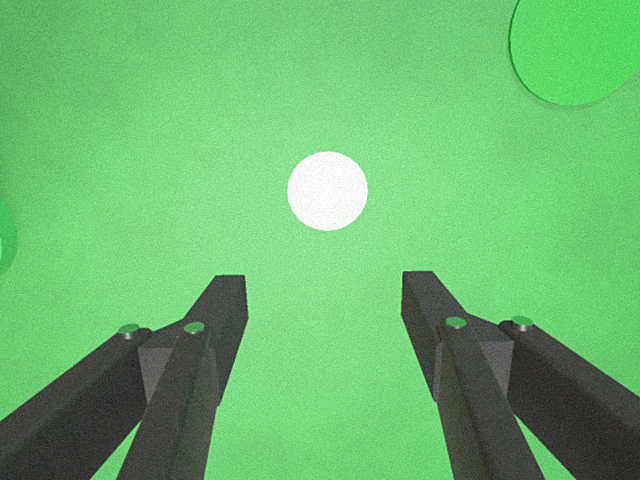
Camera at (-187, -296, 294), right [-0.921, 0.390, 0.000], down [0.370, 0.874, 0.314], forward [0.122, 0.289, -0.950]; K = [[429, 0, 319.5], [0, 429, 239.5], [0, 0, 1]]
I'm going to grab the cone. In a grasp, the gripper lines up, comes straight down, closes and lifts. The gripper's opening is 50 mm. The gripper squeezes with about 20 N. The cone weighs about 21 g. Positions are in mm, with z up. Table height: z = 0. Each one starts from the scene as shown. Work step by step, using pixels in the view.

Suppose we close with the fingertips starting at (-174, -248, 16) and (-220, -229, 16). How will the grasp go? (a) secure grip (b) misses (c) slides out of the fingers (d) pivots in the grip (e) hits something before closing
Open fingertips: (330, 178) and (406, 176)
Their height above the table: 16 mm
Way in: a finger hits the cone at (330, 192).
Answer: e

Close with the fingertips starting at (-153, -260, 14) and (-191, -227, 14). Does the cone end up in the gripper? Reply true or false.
Open fingertips: (293, 172) and (365, 196)
Their height above the table: 14 mm
Way in: clear.
The fingers overlap it by 10 mm from their tips.
They meet a corner or a slope.
That's too steep for friction to hold.
Answer: false
